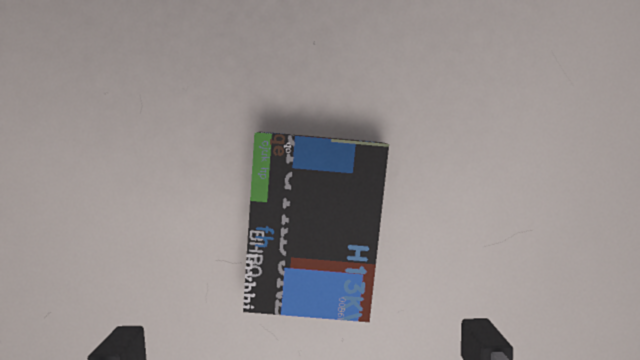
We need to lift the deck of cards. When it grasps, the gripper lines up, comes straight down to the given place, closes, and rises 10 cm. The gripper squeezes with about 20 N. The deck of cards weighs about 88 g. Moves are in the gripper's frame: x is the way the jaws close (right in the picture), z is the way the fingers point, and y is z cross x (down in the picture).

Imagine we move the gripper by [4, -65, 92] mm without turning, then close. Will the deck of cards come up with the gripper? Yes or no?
No
